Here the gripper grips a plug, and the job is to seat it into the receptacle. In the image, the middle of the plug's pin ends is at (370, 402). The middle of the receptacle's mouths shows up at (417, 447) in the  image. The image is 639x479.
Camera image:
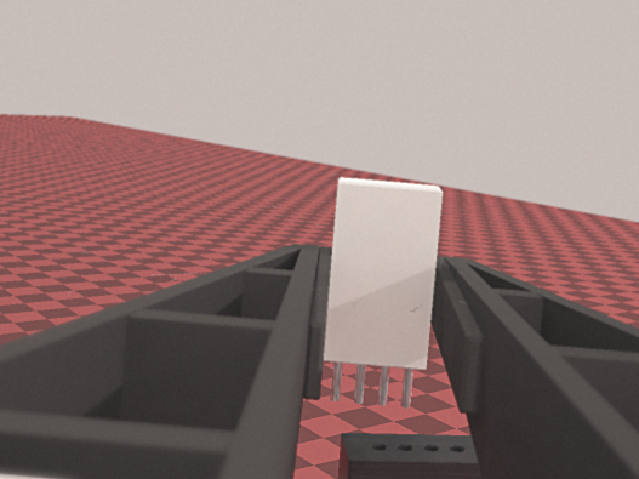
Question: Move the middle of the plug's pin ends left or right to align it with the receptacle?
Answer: right

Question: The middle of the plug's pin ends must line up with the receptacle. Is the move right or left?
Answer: right

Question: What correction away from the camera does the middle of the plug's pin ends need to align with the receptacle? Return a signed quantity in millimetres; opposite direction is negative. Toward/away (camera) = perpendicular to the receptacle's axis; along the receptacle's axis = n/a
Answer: -14.1

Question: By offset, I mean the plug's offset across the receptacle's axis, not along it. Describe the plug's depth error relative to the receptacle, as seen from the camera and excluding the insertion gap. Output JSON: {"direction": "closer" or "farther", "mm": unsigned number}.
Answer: {"direction": "farther", "mm": 14.1}

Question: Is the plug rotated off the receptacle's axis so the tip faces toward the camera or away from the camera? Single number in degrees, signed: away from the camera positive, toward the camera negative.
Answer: +1

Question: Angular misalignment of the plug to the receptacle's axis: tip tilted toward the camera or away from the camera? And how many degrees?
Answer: away, 1 deg

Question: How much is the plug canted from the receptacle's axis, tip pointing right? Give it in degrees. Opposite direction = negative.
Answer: -1

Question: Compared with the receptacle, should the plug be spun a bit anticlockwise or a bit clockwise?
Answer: anticlockwise

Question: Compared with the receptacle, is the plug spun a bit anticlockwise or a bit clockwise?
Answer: clockwise
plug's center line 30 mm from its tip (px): (388, 202)
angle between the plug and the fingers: 90 deg
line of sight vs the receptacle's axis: 68 deg
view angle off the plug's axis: 69 deg
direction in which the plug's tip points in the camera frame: [-0.08, 0.99, 0.07]

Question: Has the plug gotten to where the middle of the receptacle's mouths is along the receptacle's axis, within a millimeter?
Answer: yes
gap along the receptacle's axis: 0.3 mm
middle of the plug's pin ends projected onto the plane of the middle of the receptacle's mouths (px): (370, 404)
